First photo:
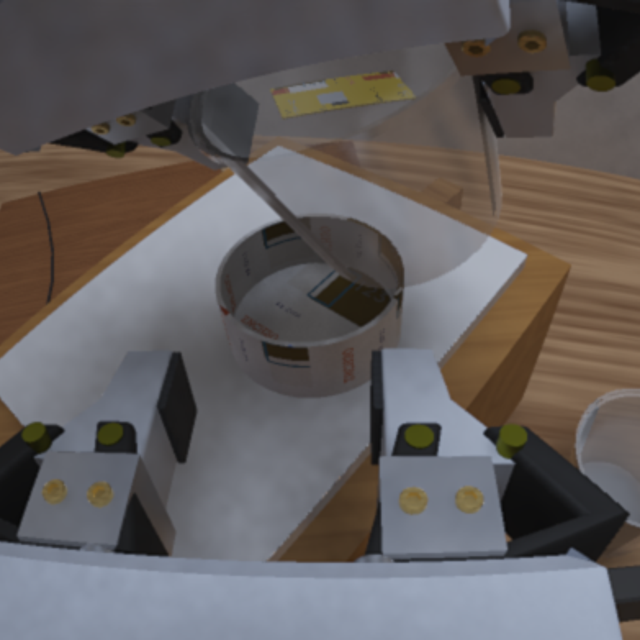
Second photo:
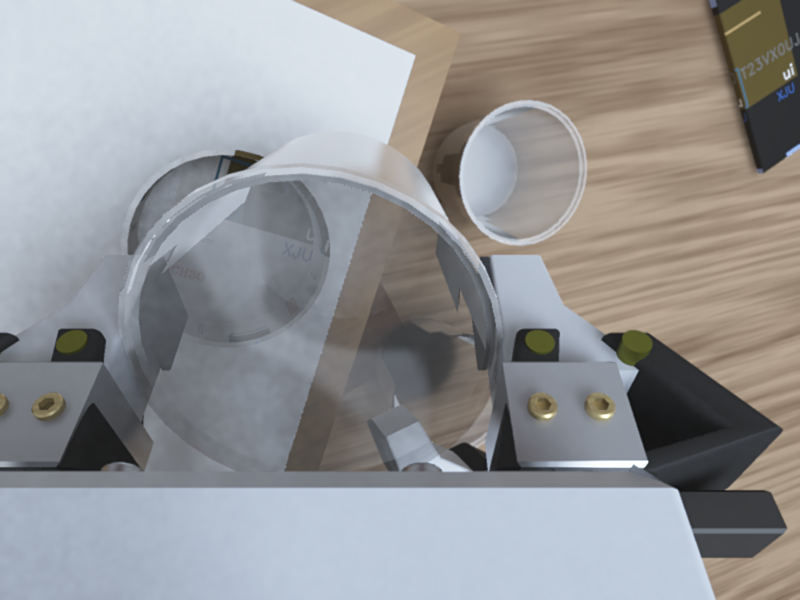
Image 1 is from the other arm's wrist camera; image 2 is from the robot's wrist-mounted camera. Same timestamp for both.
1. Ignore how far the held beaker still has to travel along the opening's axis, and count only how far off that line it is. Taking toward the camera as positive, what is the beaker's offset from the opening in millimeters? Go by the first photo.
1.7 mm
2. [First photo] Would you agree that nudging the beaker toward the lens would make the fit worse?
Yes
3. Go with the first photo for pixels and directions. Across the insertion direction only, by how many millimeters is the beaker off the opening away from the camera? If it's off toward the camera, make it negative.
-1.7 mm
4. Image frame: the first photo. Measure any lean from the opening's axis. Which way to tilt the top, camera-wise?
Away from the camera.
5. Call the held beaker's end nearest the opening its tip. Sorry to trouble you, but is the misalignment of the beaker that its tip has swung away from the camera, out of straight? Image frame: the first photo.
Yes
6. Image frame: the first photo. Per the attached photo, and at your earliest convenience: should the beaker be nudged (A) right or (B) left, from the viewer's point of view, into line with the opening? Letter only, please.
B
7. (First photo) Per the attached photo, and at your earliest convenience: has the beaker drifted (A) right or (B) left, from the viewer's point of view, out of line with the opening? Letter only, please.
A
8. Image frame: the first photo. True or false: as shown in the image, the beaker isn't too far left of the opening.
True
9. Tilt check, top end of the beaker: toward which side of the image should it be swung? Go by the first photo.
Right
